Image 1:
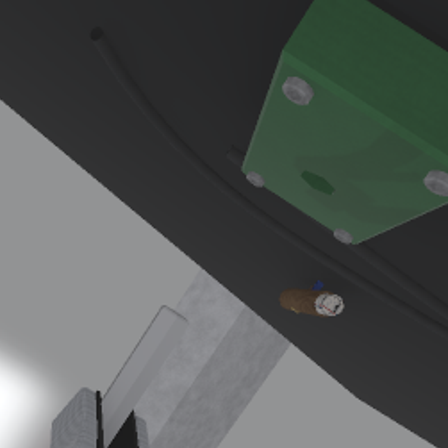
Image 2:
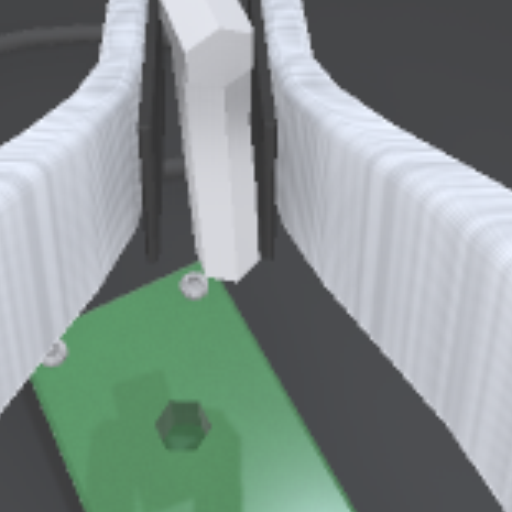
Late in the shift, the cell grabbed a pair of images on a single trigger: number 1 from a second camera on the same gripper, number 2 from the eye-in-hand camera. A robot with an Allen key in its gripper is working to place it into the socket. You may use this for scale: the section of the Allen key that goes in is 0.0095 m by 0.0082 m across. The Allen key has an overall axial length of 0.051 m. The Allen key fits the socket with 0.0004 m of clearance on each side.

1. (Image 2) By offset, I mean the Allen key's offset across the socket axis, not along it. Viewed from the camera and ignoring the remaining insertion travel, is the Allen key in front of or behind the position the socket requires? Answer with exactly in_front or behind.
behind

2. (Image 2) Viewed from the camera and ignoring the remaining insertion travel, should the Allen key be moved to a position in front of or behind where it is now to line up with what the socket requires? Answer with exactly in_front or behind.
in_front

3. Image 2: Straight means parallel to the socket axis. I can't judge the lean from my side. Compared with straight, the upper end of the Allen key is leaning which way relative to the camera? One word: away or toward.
away

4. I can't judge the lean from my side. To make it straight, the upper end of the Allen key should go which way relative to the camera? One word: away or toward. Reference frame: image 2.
toward

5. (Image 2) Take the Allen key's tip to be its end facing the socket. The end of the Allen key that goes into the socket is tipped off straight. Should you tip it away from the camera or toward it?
away

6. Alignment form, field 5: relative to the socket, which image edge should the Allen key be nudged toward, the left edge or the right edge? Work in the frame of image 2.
Left edge

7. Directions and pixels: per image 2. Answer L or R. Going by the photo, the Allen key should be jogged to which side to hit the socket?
L

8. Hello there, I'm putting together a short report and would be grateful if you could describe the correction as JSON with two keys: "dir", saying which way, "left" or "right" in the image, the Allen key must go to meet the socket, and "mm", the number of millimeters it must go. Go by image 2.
{"dir": "left", "mm": 9}

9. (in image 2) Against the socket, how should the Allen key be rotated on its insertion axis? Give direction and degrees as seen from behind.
Anticlockwise 9°
